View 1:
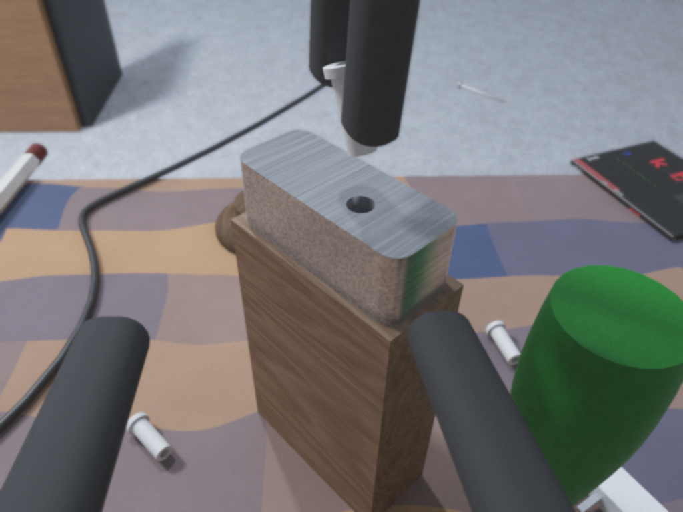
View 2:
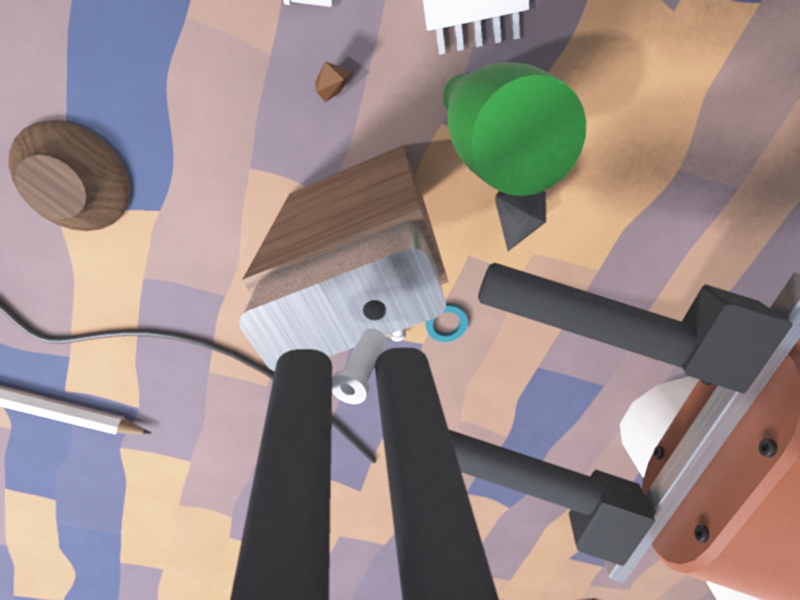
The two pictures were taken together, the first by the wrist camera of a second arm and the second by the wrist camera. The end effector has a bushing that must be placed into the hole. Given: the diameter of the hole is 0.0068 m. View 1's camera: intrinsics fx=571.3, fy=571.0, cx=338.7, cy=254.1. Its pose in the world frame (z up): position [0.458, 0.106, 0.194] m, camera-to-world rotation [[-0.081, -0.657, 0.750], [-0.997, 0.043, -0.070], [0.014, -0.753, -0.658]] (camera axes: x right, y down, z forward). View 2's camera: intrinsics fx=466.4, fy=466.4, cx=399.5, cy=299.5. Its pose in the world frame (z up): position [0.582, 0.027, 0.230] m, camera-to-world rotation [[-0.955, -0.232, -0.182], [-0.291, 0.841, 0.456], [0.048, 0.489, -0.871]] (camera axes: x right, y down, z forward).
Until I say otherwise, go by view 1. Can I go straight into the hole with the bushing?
Not yet. Tilt the bushing's back end 14 deg right and 15 deg towards the camera, pivoting on its tip. Then push it straight in.
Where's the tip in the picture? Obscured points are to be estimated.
(362, 151)
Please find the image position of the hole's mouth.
(360, 204)
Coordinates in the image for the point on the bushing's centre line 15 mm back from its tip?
(347, 81)
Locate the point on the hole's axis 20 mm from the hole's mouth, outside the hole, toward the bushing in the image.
(364, 126)
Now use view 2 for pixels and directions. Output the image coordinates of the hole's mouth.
(374, 310)
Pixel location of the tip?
(374, 338)
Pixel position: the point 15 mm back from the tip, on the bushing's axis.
(353, 378)
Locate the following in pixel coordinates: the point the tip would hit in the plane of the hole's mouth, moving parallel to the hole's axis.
(374, 310)
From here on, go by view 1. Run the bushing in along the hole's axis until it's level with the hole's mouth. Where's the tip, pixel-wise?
(360, 204)
